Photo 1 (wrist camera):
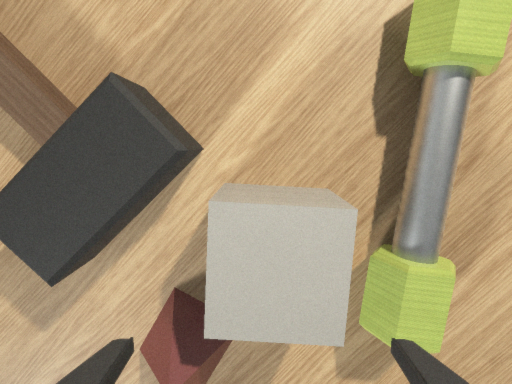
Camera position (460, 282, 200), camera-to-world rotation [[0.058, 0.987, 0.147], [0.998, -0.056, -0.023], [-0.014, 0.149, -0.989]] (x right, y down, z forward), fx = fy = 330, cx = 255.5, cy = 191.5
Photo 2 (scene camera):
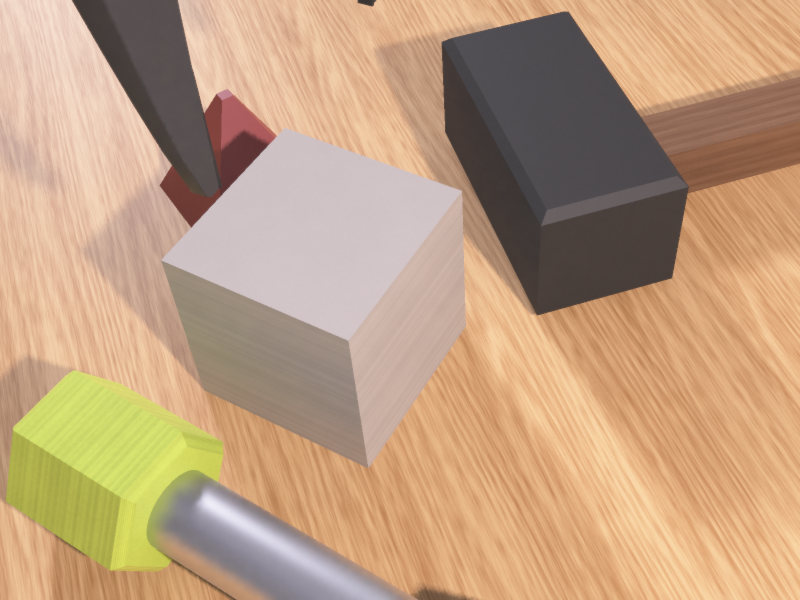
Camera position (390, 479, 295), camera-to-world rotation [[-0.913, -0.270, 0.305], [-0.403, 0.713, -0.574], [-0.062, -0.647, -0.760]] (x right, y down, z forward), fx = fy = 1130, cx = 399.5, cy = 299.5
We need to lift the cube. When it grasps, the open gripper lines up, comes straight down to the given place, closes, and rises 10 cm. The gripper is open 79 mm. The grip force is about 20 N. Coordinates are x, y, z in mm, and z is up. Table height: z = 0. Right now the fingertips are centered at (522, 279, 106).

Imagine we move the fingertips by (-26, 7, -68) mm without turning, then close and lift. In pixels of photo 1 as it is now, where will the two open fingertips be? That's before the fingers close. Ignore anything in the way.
(194, 214) and (352, 213)

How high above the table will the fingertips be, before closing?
38 mm

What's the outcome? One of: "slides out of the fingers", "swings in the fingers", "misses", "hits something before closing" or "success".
success
